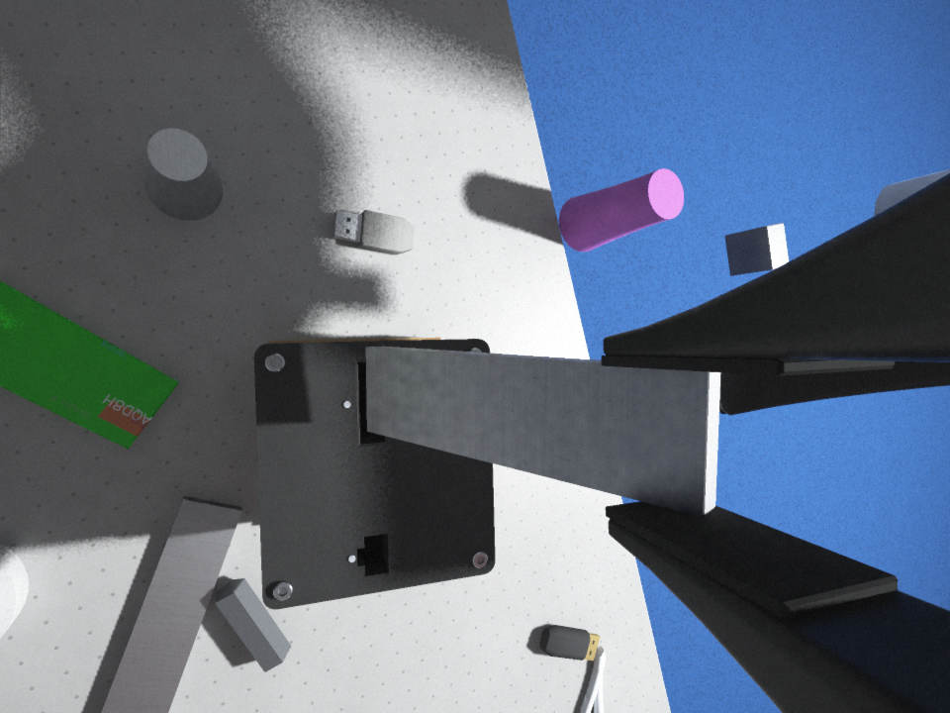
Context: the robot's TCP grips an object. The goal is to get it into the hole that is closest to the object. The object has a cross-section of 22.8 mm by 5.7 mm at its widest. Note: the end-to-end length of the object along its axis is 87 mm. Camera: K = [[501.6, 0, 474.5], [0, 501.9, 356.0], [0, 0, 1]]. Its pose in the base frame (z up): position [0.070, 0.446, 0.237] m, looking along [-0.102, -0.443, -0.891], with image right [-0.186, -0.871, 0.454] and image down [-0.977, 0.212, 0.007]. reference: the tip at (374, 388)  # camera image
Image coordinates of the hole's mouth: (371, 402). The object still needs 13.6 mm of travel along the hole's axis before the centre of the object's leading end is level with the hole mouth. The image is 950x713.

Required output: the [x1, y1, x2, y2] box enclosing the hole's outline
[358, 361, 385, 444]

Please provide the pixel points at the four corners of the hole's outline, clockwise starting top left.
(358, 362), (383, 361), (385, 442), (360, 444)

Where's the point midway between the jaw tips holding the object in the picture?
(644, 431)

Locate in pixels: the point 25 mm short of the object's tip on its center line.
(437, 398)

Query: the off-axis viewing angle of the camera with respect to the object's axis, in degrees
37.2

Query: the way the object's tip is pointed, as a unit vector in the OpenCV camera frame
[-0.74, -0.05, 0.67]

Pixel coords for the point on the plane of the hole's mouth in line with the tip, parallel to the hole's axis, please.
(369, 385)

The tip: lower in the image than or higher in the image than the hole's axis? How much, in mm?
5.4 mm higher

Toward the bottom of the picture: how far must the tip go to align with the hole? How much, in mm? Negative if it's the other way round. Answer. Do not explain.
5.4

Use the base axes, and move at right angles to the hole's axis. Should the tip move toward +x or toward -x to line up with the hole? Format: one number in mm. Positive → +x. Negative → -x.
-5.4

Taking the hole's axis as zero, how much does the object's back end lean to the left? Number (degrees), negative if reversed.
-30.5

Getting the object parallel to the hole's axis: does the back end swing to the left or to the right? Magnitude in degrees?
30.5 degrees left

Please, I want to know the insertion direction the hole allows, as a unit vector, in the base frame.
[-0.03, -0.16, -0.99]

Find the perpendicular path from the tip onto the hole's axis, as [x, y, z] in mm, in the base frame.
[-5.4, 0.5, 0.1]

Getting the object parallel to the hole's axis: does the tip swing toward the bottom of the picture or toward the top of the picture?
Down
